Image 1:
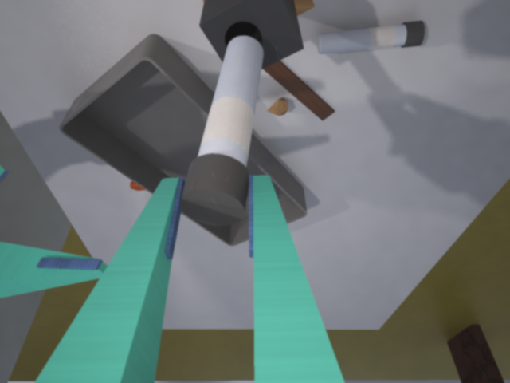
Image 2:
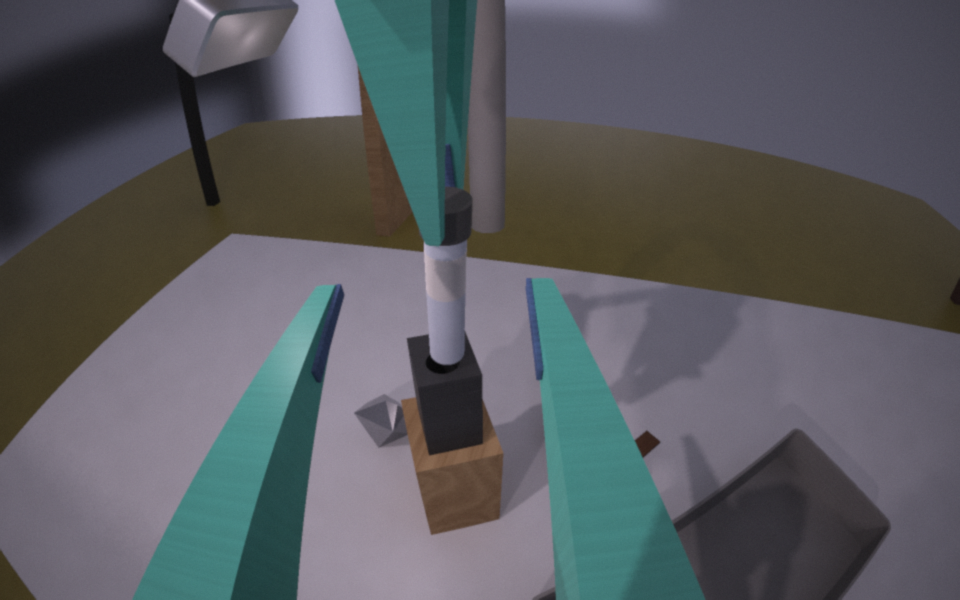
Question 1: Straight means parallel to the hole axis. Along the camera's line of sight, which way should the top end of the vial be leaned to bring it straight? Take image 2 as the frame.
Away from the camera
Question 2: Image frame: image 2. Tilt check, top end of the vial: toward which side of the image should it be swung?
Left
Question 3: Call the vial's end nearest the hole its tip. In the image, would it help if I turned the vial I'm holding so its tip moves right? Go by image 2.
Yes
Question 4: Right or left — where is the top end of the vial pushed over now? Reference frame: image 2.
It is pushed over to the right.
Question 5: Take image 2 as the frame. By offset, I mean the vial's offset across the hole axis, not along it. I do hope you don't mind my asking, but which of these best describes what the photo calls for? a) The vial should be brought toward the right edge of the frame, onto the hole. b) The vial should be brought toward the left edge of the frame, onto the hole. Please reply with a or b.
b
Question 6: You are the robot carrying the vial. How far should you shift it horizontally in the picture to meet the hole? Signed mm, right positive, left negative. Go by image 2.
-3 mm
